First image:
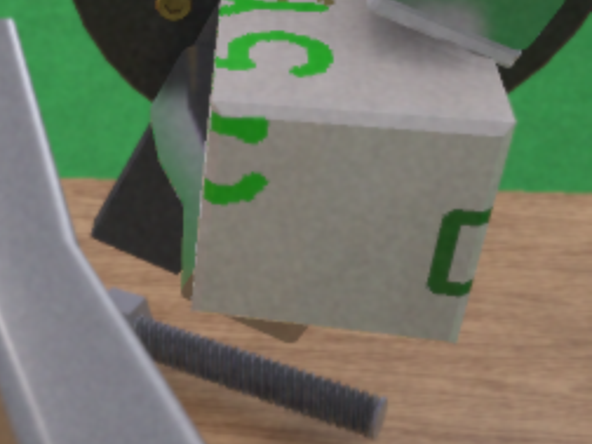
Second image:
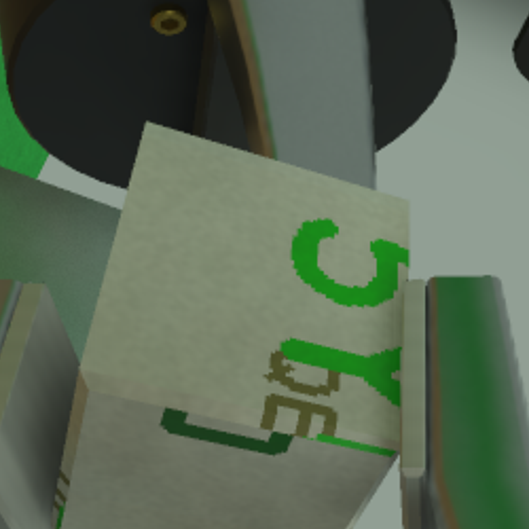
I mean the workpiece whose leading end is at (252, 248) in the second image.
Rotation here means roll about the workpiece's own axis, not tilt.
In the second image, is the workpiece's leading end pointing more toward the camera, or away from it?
Away

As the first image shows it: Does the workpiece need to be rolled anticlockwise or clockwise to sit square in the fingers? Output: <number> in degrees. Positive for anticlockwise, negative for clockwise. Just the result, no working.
-22

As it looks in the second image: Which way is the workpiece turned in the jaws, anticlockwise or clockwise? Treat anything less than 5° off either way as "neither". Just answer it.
Clockwise
